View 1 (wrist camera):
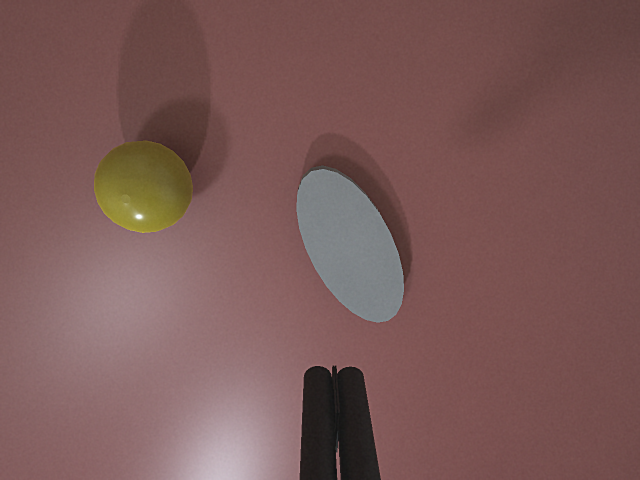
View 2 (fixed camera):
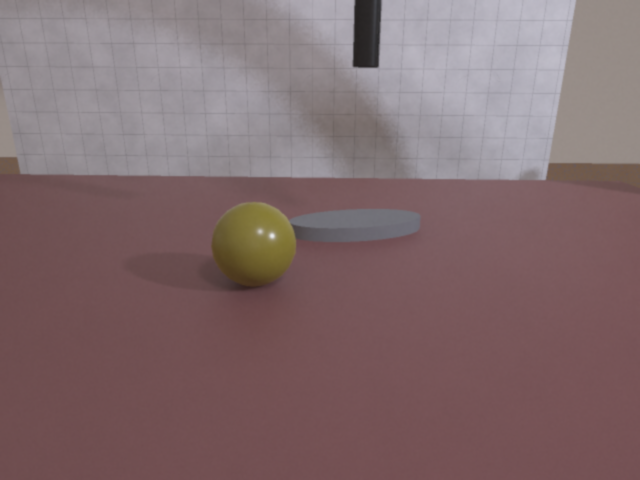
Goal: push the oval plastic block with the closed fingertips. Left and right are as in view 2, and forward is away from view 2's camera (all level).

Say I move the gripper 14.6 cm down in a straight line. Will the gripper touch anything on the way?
Yes
